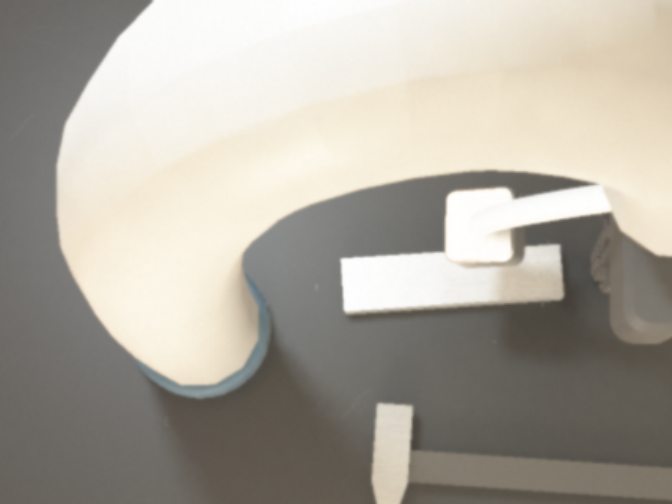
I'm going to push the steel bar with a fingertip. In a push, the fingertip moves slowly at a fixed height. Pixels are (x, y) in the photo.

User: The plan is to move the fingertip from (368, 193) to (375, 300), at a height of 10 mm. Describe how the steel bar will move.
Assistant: It slides, and turns counterclockwise by about 25° (seen from above).
